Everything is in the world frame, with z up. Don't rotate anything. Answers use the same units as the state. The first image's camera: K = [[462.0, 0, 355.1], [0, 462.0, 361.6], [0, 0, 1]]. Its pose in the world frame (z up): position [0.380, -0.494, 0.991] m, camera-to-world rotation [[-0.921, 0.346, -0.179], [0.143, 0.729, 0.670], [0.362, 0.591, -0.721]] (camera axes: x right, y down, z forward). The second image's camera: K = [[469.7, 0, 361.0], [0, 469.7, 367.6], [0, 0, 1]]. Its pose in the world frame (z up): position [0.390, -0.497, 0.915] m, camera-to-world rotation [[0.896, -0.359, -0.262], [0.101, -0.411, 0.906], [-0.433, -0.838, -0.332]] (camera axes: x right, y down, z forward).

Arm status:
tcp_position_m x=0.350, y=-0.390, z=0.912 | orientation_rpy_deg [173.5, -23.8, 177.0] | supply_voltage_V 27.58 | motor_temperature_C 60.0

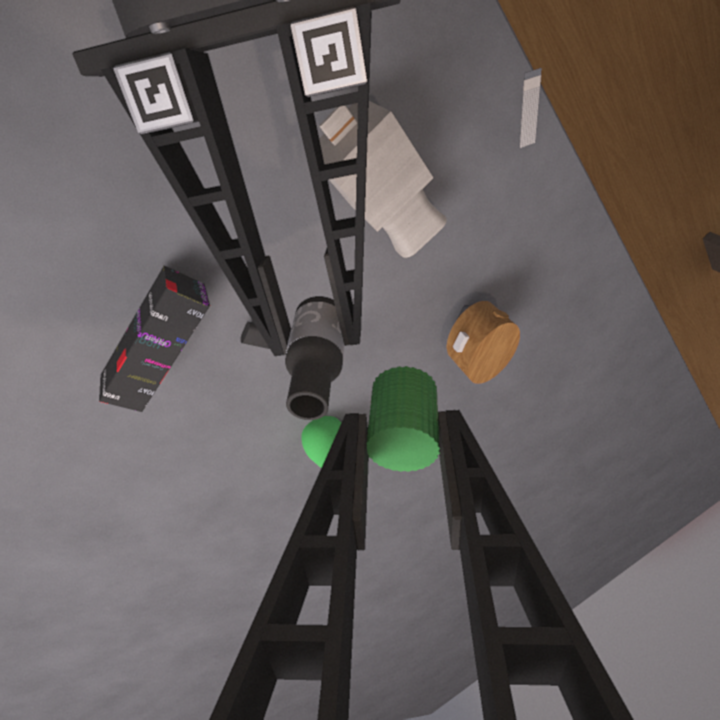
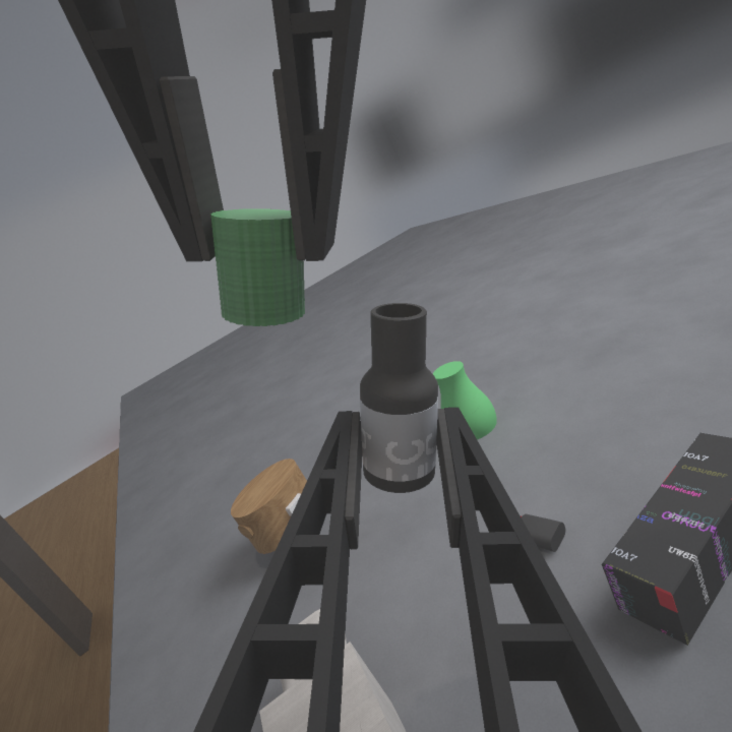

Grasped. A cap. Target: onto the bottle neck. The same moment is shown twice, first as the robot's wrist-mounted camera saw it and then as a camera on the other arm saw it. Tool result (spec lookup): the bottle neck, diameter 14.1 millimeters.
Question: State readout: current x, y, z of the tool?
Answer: x=0.350, y=-0.390, z=0.912

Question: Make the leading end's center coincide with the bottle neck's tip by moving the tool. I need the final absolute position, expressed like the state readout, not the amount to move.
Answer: x=0.379, y=-0.383, z=0.897
